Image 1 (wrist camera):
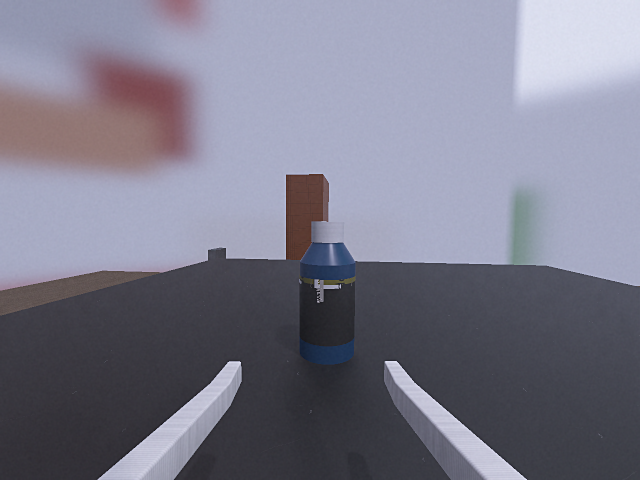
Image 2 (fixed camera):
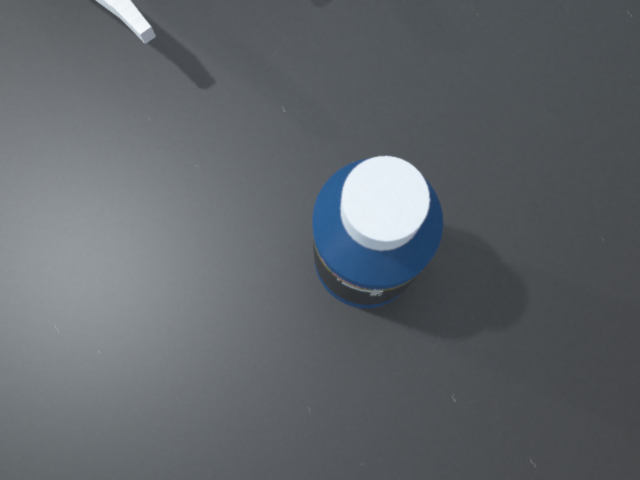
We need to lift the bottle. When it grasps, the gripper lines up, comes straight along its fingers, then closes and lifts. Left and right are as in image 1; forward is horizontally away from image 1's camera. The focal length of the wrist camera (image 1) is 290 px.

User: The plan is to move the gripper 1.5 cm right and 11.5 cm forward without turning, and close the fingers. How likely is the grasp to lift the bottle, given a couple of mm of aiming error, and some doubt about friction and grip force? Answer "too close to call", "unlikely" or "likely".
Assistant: too close to call

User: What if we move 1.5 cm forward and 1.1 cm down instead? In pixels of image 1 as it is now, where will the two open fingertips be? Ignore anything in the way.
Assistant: [249, 377] and [376, 376]

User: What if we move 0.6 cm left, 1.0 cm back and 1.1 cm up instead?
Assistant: [219, 357] and [375, 357]
